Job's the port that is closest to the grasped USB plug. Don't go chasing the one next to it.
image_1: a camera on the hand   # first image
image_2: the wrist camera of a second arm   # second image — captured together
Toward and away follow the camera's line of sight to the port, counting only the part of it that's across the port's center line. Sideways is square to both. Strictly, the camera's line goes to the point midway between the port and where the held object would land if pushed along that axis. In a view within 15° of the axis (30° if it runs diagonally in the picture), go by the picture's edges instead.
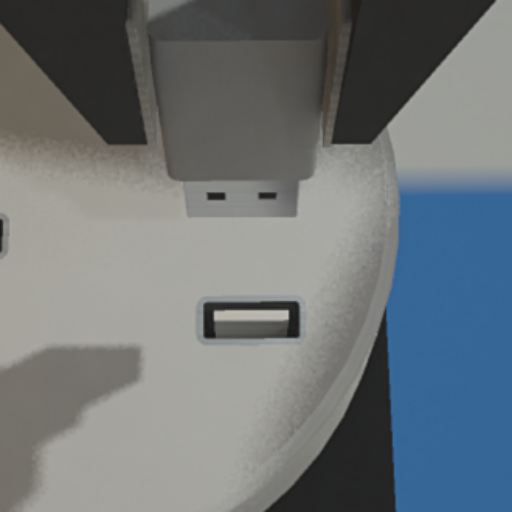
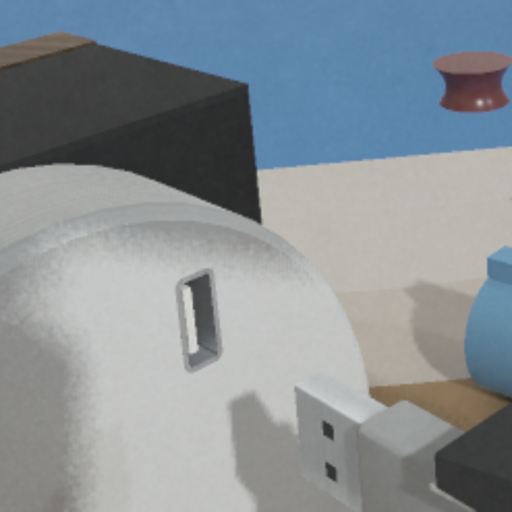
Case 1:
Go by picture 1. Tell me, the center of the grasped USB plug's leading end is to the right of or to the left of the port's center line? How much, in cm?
left, 0.13 cm
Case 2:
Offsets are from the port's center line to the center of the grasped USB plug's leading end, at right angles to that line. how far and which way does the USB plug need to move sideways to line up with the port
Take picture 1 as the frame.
1.3 mm right
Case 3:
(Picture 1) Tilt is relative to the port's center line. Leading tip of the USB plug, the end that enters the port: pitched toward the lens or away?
Toward the lens
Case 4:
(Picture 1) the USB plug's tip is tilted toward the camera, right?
yes
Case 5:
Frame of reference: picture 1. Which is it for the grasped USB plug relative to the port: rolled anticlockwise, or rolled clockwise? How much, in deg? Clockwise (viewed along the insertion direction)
clockwise, 0.4 deg
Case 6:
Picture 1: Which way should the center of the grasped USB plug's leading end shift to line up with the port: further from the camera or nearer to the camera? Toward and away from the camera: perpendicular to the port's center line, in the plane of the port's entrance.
nearer
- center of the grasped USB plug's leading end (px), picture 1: (242, 199)
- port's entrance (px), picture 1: (251, 320)
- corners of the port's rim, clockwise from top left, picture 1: (202, 302), (299, 301), (300, 338), (202, 339)
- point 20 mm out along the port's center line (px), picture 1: (252, 267)
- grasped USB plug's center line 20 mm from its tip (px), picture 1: (240, 109)
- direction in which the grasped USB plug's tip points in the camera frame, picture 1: [0.00, 0.33, 0.94]
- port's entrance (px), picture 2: (199, 320)
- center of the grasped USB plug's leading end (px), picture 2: (311, 422)
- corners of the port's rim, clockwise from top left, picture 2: (179, 285), (209, 272), (218, 354), (189, 368)
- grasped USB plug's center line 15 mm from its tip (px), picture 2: (404, 479)
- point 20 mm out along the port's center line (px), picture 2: (296, 372)
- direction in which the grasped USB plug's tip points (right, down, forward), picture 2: [-0.58, -0.14, 0.80]
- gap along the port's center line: 2.80 cm
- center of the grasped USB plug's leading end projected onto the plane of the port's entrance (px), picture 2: (171, 341)
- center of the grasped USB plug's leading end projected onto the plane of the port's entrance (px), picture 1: (242, 283)
